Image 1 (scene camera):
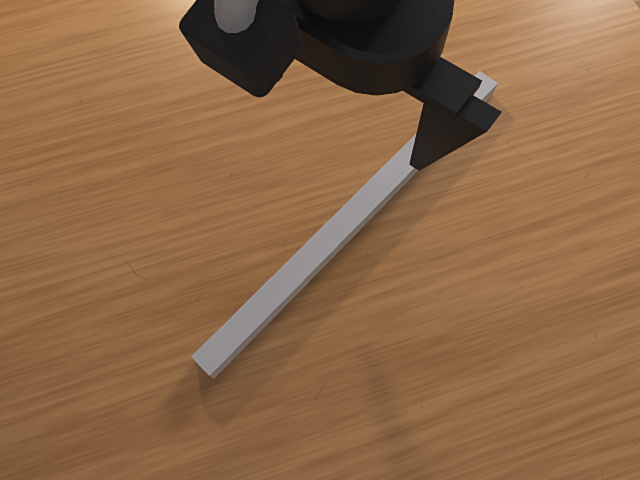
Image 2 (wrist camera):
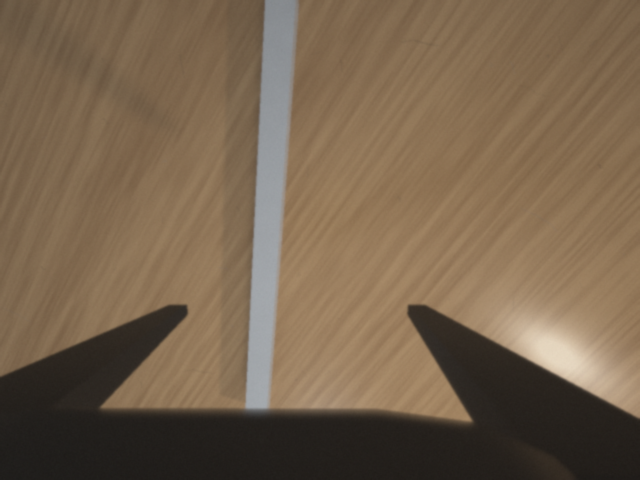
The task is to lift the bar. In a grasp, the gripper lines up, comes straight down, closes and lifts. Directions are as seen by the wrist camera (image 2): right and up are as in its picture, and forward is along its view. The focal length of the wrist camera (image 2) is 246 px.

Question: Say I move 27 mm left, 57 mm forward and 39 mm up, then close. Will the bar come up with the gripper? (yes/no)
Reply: yes

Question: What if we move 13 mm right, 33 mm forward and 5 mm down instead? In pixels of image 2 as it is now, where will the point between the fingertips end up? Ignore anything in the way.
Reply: (327, 301)

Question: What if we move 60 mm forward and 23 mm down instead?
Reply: (305, 317)
